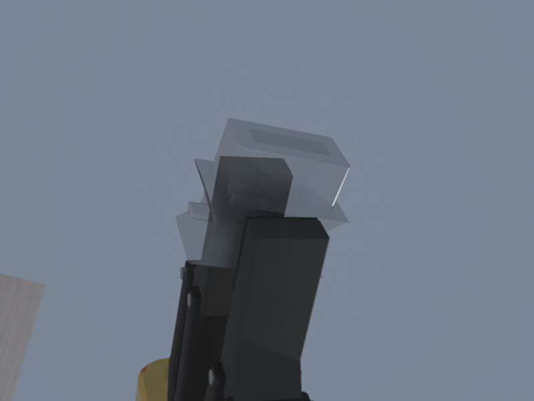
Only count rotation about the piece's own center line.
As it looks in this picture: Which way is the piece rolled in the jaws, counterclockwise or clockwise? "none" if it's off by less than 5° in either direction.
none

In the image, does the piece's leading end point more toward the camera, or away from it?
toward
